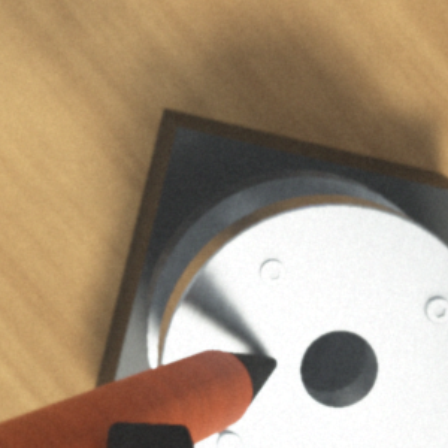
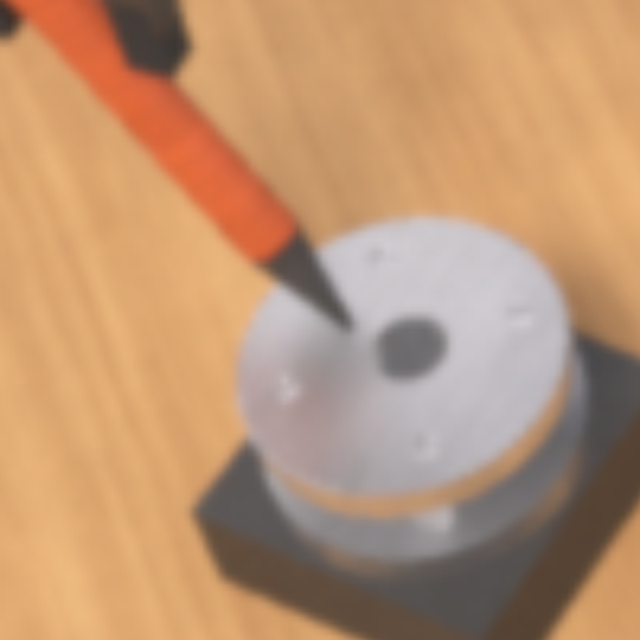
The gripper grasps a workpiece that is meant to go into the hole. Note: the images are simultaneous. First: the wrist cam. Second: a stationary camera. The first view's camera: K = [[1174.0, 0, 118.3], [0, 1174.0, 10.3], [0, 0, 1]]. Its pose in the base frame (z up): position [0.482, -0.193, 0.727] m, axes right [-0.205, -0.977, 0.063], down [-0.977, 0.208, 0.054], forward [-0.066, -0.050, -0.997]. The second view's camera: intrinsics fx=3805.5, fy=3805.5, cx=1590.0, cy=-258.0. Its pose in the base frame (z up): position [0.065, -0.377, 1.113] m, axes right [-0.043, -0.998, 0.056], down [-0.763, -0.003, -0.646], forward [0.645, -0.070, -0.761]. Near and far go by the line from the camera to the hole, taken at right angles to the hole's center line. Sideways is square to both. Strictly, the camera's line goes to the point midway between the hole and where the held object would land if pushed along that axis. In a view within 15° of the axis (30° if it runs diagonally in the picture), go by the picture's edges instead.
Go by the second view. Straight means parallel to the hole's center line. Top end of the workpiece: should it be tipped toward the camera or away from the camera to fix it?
toward
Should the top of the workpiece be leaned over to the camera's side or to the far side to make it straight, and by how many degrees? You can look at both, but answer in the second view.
To the camera's side, 27 degrees.
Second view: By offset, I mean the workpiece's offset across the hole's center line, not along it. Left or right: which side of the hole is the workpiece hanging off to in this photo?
left
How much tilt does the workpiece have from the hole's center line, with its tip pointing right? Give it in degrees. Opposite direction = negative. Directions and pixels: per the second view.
19
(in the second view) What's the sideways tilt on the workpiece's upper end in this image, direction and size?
Left, 19°
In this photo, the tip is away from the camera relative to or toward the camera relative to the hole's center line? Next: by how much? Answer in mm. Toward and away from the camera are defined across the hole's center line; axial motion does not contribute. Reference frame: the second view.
Away, 7.5 mm
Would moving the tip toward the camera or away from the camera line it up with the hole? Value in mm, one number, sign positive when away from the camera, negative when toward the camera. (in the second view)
-7.5
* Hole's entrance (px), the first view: x=339, y=369
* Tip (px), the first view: x=272, y=363
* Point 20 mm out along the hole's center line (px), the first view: x=374, y=420
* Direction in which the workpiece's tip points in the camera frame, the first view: [0.46, 0.11, 0.88]
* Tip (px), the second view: x=351, y=328
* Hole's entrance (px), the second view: x=410, y=348
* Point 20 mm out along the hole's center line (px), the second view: x=388, y=284
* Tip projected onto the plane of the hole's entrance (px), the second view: x=352, y=330
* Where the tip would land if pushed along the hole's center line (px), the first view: x=271, y=361
